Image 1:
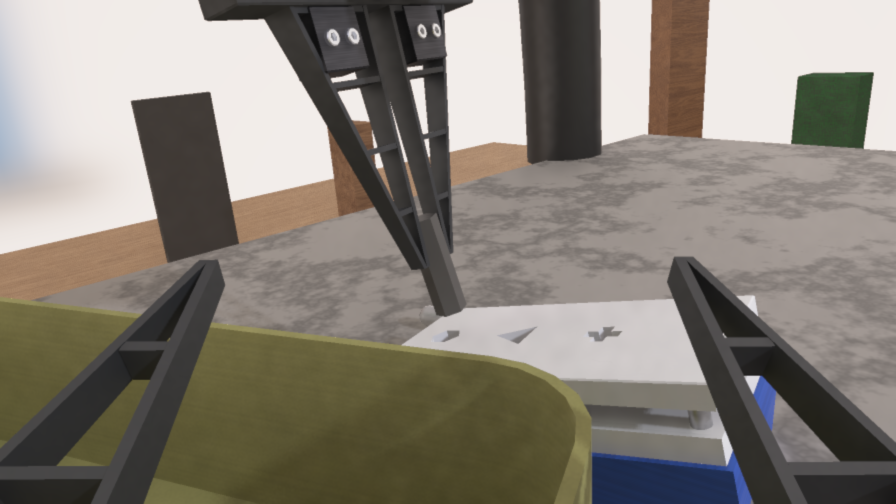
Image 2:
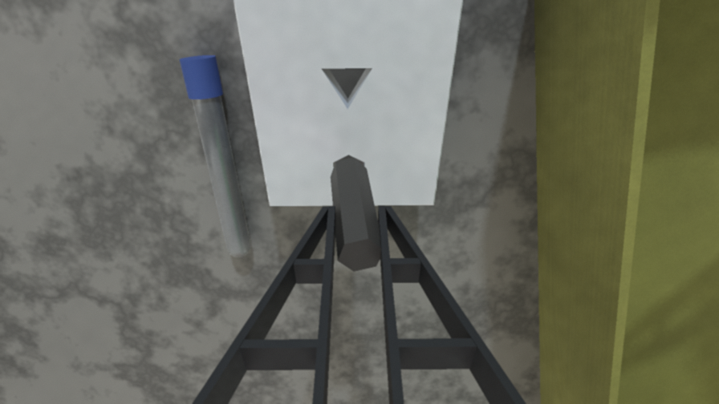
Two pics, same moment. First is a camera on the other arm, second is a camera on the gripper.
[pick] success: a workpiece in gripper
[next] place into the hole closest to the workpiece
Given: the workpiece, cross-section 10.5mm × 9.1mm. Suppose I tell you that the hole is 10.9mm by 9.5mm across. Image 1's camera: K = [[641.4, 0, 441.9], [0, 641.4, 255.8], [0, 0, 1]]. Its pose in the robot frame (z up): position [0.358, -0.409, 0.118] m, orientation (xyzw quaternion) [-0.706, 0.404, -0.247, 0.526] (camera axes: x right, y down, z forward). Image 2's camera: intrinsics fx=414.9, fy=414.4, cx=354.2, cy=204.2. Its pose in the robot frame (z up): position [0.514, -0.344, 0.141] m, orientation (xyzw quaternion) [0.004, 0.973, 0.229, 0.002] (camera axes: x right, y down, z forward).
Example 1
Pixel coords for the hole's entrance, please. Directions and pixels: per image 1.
(445, 336)
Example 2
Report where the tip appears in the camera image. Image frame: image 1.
(451, 309)
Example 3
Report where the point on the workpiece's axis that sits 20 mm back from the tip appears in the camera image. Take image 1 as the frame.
(432, 253)
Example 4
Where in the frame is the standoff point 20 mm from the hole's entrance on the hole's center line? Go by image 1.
(430, 279)
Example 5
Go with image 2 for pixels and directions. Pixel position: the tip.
(348, 172)
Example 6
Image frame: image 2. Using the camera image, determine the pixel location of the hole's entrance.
(348, 170)
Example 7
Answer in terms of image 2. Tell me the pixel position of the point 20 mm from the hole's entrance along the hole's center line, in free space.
(348, 212)
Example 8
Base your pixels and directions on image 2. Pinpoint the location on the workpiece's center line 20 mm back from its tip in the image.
(355, 219)
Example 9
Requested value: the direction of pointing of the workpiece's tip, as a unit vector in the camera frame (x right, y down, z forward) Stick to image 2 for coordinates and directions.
[-0.10, -0.63, 0.77]
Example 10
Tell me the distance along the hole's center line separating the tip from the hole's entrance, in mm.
9.2
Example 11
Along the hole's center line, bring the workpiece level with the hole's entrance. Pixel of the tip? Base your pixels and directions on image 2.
(348, 155)
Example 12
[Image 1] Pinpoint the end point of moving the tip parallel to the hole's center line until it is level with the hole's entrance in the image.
(458, 336)
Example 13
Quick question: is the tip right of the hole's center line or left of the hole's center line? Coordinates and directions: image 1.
Right
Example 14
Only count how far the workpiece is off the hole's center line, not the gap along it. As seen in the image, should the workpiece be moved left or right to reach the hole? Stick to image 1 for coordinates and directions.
Left
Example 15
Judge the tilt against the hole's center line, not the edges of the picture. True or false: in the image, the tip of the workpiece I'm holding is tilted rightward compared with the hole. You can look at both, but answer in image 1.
True
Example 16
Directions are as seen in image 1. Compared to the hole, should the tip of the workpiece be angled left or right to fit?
Left.
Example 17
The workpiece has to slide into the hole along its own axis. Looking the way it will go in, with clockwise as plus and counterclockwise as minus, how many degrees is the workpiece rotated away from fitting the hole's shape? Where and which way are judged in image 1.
+18°
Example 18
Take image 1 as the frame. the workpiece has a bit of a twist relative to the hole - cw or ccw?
cw
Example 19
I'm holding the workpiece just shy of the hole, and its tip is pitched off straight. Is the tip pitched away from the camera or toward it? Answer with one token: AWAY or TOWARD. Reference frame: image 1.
AWAY
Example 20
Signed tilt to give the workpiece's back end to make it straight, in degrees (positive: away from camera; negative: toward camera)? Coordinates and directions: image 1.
+4°
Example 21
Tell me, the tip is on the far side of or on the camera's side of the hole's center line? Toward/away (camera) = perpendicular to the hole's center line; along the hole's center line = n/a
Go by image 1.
Camera's side
